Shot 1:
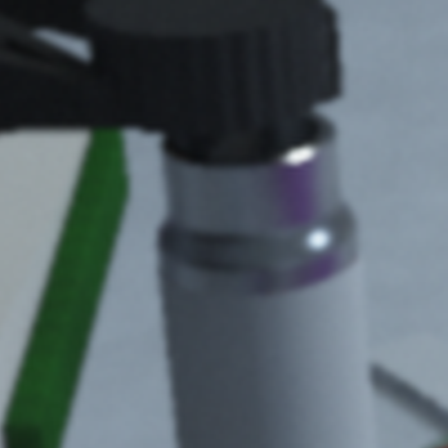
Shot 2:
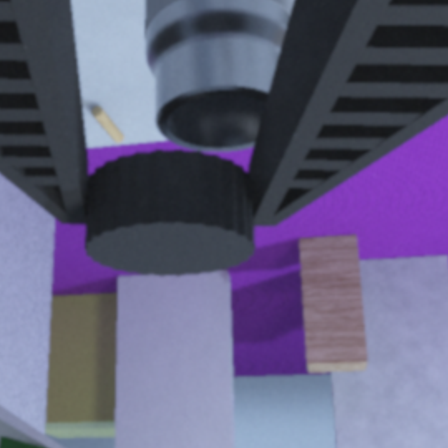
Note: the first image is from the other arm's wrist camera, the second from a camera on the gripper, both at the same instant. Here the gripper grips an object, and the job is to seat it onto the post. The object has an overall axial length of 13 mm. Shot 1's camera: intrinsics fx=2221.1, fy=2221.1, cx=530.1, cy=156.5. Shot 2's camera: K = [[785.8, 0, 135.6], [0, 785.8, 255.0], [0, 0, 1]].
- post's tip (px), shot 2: (221, 123)
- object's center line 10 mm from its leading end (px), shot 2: (169, 237)
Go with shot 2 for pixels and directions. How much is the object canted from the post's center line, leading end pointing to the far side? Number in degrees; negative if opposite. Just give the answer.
-1
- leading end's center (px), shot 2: (169, 185)
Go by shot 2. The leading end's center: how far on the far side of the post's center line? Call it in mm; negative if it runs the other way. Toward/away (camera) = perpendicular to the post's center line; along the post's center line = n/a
6
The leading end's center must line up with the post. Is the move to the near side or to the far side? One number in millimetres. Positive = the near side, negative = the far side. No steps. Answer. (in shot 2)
6
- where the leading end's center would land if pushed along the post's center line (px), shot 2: (169, 139)
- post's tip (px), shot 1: (248, 133)
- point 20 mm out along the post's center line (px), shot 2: (224, 227)
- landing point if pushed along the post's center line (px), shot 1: (219, 162)
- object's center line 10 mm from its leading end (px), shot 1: (206, 20)
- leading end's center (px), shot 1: (212, 94)
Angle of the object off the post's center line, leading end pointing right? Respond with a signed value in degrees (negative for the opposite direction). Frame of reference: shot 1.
-1
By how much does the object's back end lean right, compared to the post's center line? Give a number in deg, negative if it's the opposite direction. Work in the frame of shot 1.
1
